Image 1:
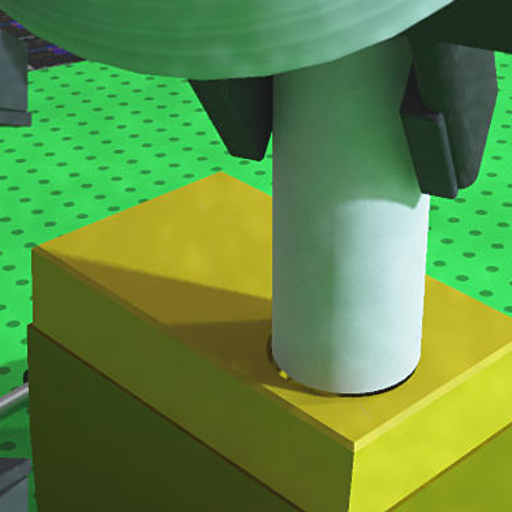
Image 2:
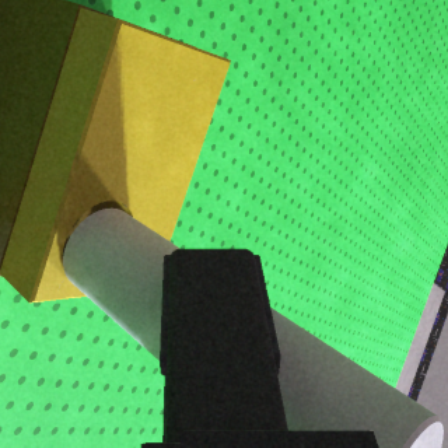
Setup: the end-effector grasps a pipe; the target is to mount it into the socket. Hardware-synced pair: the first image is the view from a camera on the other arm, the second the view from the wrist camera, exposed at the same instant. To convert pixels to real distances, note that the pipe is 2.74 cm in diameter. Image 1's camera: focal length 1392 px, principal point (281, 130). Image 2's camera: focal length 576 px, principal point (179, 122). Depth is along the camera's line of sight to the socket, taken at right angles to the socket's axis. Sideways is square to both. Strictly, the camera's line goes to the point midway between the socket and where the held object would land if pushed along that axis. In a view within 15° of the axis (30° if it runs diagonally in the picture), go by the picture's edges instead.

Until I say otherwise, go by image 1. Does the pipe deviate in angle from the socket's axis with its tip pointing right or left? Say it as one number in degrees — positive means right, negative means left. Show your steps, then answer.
Tip at (345, 347)
50 mm back along its center line: (353, 103)
If it were straight, that would be at (368, 101)
The difference has a component of 14.1 px left
At about 5.92 px/mm, that's 14.1 / 5.92 = 2.4 mm
Its back end leans asin(2.4 / 50) = 3° that way, so its tip points right
Final answer: 3
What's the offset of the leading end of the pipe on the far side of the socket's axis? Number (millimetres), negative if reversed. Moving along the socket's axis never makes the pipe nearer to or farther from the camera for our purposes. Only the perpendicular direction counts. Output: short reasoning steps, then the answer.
Image 1: tip at (345, 347), socket at (342, 351)
Image 2: tip at (100, 248), socket at (100, 241)
Let g be the gap along the axis, d the offset away from image 1's camera, and s the offset to the right in image 1
s ≈ 0.6 mm
In image 1 it looks 0.8 mm out along the axis: 0.83 g + 0.56 d = 0.8
In image 2 it looks 1.6 mm across the axis (down is positive): -0.91 d + 0.42 s = 1.6
Solving: g = 2.0 mm, d = -1.5 mm
Final answer: -1.5
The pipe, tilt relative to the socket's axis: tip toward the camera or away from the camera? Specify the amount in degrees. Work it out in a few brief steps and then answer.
If it were straight, the pipe would be seen about 56° from end-on
It's seen about 55° from end-on
Its back end leans 56 - 55 = 1° toward the camera, so its tip points away from the camera
Final answer: away, 1 degree
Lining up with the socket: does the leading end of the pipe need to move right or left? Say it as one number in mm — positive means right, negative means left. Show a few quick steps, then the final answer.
Tip at (345, 347), socket at (342, 351)
Gap along the axis ≈ 2.0 mm
Pushed straight in, it lands at (345, 356)
Its miss has a component of 3.5 px right
Scale that way ≈ 5.39 px/mm
Offset = 3.5 / 5.39 = 0.6 mm
Final answer: -0.6
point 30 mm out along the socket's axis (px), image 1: (354, 210)
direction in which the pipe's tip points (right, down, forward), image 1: [-0.01, 0.89, 0.45]
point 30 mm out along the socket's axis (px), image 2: (162, 286)
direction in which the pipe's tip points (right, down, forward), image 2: [-0.66, -0.27, 0.70]
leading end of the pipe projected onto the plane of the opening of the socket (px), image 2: (97, 245)
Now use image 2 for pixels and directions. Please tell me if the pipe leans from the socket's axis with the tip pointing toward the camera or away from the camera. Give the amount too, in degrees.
away, 3 degrees
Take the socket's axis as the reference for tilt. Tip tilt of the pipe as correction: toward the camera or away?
As correction, the tip should be tilted 3° toward the camera.
